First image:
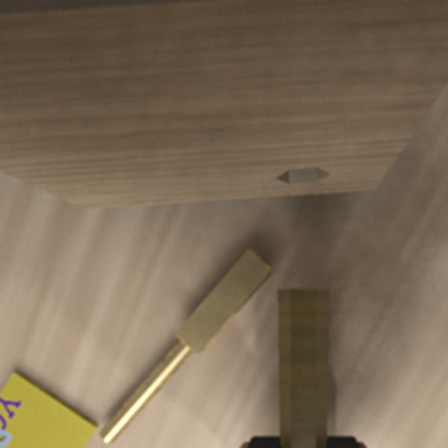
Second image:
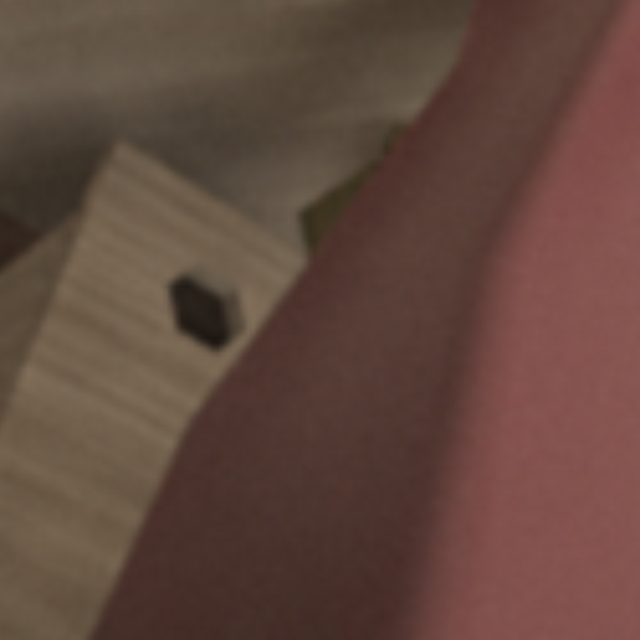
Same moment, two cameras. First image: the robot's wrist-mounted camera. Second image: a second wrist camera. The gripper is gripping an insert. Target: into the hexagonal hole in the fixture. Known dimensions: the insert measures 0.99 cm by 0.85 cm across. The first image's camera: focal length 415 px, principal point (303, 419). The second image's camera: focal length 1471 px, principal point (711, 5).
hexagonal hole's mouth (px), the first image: (303, 176)
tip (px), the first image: (303, 289)
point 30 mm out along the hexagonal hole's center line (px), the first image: (312, 343)
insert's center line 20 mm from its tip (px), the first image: (303, 391)
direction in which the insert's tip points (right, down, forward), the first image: [0.00, -0.96, -0.26]
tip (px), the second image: (334, 239)
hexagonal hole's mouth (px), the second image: (207, 308)
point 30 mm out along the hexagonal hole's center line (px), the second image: (397, 172)
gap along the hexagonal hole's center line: 20 mm
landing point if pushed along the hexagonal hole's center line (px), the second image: (213, 324)
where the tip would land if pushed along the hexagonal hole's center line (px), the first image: (296, 174)
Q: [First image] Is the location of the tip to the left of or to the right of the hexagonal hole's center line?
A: left
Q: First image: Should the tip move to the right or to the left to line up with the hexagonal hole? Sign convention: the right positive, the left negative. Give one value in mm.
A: 1
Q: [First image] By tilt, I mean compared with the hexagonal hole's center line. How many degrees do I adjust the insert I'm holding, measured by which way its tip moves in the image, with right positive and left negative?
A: -4°
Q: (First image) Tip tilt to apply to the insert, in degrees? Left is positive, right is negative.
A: +4°
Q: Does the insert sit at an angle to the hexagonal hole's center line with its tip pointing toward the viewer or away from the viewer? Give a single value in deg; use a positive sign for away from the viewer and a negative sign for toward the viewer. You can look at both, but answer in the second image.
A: -2
